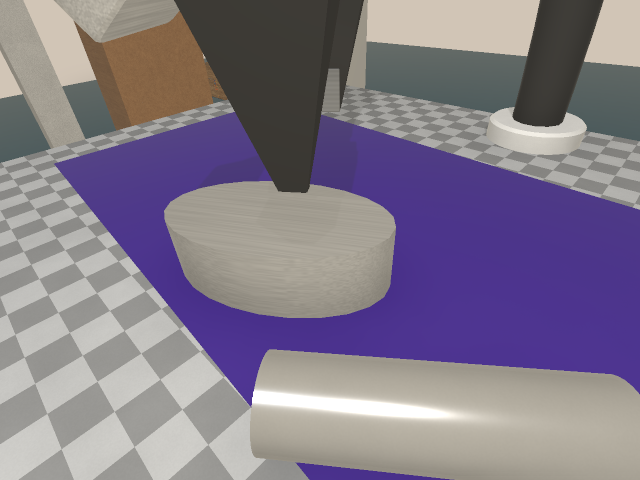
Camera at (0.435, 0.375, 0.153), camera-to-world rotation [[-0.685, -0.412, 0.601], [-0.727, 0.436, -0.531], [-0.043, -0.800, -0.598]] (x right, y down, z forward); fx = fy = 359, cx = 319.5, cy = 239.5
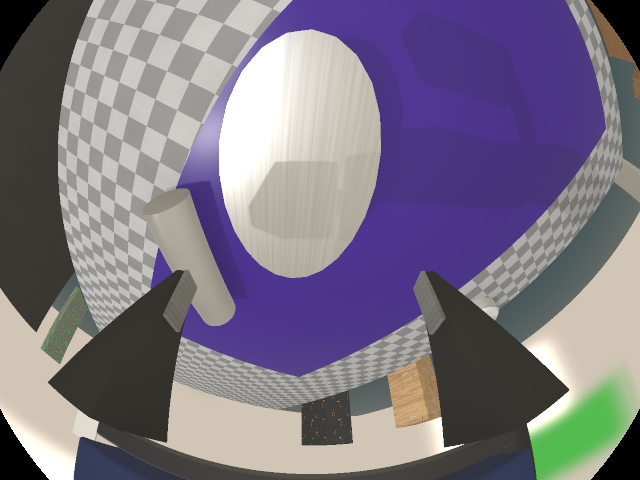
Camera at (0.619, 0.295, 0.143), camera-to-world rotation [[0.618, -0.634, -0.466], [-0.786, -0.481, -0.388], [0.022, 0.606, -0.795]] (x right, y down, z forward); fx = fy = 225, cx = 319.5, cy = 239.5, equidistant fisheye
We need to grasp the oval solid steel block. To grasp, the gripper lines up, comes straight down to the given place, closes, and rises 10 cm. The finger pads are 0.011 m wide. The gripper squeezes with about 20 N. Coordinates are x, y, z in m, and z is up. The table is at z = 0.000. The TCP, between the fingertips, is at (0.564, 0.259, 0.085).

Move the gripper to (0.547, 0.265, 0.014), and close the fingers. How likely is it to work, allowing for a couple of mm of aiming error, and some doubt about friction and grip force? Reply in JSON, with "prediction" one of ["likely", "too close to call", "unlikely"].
{"prediction": "unlikely"}

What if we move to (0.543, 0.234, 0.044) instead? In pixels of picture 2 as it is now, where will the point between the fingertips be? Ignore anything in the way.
(319, 269)

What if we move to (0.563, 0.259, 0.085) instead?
(300, 284)

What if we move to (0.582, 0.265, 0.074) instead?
(318, 229)

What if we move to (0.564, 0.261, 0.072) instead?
(301, 259)

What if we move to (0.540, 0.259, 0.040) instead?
(281, 248)

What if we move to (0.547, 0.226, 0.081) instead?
(337, 320)

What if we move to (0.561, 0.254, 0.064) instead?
(309, 258)

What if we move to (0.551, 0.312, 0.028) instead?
(219, 180)
